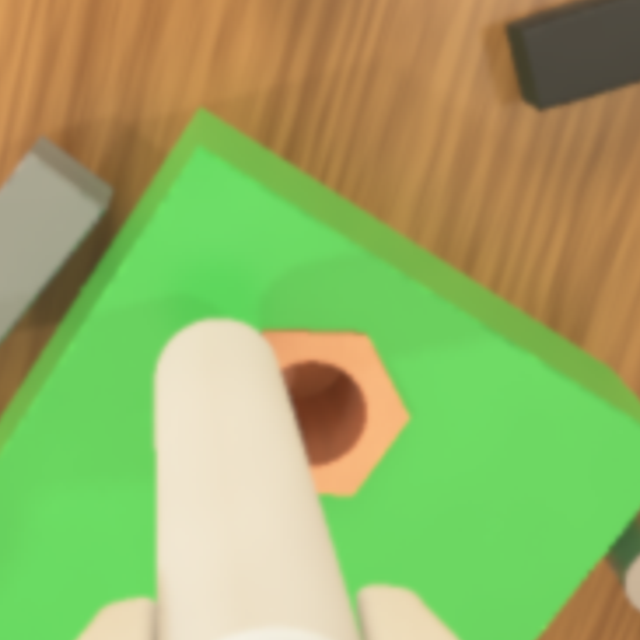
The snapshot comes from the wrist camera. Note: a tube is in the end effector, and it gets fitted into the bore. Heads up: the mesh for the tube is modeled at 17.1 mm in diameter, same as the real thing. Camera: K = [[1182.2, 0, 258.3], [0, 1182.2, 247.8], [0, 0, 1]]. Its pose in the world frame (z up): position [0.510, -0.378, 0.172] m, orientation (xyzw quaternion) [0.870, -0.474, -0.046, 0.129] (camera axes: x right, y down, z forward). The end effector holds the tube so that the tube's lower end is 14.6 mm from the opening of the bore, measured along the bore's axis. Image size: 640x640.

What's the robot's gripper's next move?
Tilt the tube's back end 2.6° left, pivoting on its leading end. Shift the tube 12.7 mm right and 13.8 mm to the far side. Then slide it straight in.
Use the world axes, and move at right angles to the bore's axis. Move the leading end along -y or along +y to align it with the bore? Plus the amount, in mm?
18.6 mm -y
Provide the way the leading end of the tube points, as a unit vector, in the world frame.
[-0.04, 0.02, -1.00]
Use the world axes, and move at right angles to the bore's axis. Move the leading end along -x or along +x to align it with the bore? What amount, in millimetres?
2.4 mm -x
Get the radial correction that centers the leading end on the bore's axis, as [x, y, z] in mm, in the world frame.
[-2.4, -18.6, 0.0]
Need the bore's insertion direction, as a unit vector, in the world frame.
[0.00, 0.00, -1.00]
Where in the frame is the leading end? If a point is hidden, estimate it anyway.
[217, 378]
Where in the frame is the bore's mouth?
[310, 414]
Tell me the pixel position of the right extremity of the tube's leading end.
[278, 369]
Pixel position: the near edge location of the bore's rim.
[304, 361]
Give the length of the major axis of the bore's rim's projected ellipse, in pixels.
115
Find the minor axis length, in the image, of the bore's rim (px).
106
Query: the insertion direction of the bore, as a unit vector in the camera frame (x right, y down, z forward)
[-0.04, -0.27, 0.96]
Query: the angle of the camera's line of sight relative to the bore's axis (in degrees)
24.1
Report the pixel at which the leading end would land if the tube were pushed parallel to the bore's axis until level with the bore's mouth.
[216, 341]
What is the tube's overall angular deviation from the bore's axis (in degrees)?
2.8
